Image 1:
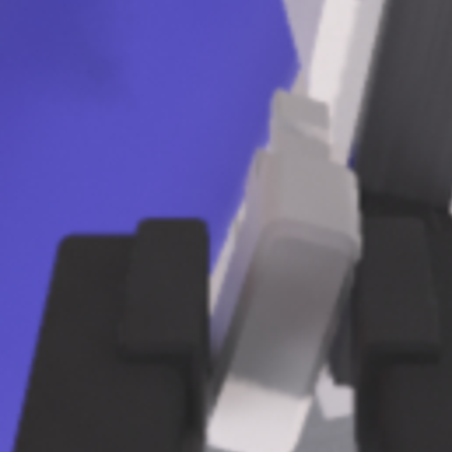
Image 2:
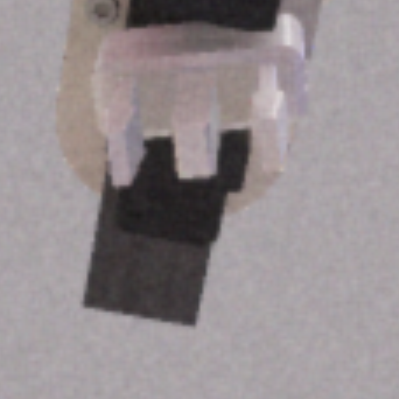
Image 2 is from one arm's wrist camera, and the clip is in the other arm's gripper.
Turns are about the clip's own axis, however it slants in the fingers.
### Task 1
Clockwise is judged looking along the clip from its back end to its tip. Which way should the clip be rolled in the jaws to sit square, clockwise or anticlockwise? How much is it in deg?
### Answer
17° anticlockwise
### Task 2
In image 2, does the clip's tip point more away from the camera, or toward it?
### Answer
toward
